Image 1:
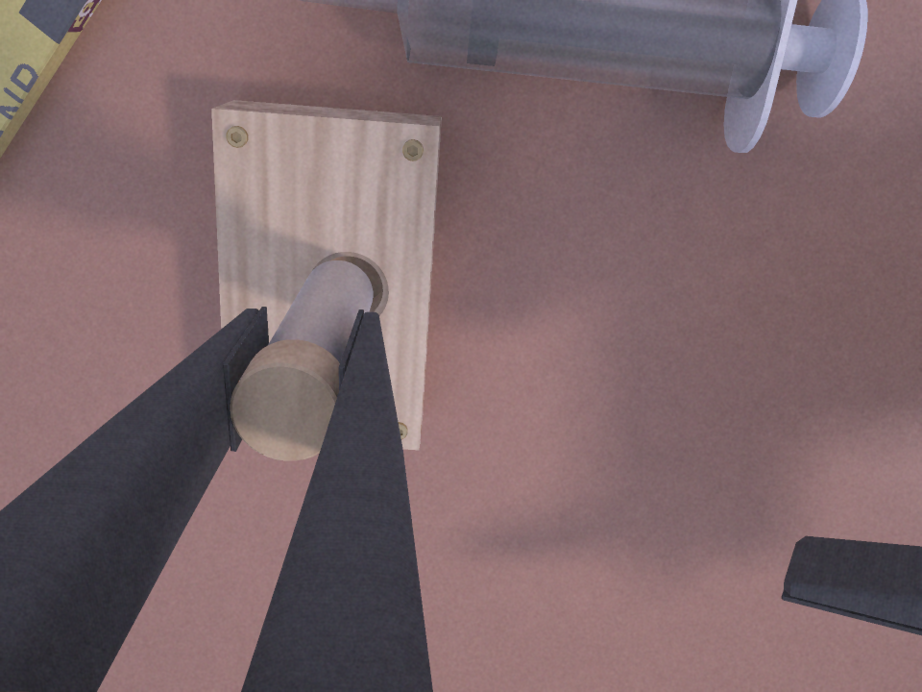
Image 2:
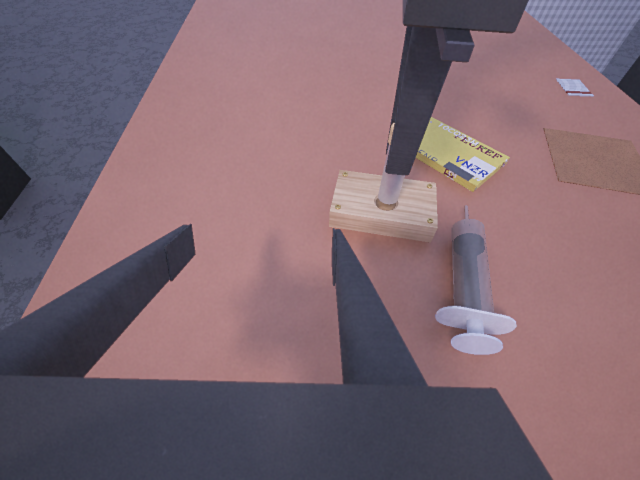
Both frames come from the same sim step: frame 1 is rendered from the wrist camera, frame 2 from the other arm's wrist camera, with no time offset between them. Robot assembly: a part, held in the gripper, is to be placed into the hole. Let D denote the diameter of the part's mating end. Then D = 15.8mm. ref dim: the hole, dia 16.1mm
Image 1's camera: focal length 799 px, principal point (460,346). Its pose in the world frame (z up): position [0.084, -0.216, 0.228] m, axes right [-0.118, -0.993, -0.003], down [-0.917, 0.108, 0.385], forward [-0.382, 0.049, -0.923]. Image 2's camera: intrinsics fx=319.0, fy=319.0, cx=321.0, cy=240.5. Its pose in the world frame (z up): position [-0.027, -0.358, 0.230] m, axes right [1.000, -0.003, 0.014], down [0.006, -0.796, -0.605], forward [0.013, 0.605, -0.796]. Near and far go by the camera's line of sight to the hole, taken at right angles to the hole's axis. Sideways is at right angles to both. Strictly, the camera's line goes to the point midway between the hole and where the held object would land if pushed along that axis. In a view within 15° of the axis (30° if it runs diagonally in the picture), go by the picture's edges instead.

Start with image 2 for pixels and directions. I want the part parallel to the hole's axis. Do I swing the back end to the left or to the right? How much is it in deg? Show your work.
Tip at (387,197)
20 mm back along its center line: (392,178)
If it were straight, that would be at (392,178)
The difference has a component of 0.0 px to the left
At about 1.38 px/mm, that's 0.0 / 1.38 = 0.0 mm
Its back end leans asin(0.0 / 20) = 0° that way
Answer: 0 degrees
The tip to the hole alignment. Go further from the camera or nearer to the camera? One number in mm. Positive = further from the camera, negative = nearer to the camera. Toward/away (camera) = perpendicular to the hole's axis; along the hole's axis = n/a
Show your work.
Image 2: tip at (387,197), hole at (386,201)
Image 1: tip at (339,291), hole at (348,290)
Let g be the gap along the axis, d the offset away from image 2's camera, and s the offset to the right in image 2
s ≈ 0.5 mm
In image 2 it looks 3.3 mm out along the axis: 0.71 g + 0.7 d = 3.3
In image 1 it looks -1.8 mm across the axis (right is positive): -0.97 d - 0.24 s = -1.8
Solving: g = 2.9 mm, d = 1.7 mm
Answer: -1.7
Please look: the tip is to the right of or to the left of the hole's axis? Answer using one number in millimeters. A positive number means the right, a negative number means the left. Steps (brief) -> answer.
Tip at (387,197), hole at (386,201)
Gap along the axis ≈ 2.9 mm
Pushed straight in, it lands at (387,200)
Its miss has a component of 0.6 px to the right
Scale that way ≈ 1.29 px/mm
Offset = 0.6 / 1.29 = 0.5 mm
Answer: 0.5
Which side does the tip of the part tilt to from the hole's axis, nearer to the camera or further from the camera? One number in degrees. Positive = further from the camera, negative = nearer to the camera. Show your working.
If it were straight, the part would be seen about 46° from end-on
It's seen about 46° from end-on
Its back end leans 46 - 46 = 0°
Answer: 0
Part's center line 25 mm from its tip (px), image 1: (322,331)
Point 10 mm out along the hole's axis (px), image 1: (342,305)
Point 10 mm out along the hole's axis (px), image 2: (388,192)
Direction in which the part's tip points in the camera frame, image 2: [-0.01, 0.60, 0.80]
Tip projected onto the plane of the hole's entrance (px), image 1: (341,287)
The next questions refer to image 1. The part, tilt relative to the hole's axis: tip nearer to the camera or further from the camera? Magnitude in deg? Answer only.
0 degrees
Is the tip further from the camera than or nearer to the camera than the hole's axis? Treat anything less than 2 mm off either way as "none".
none
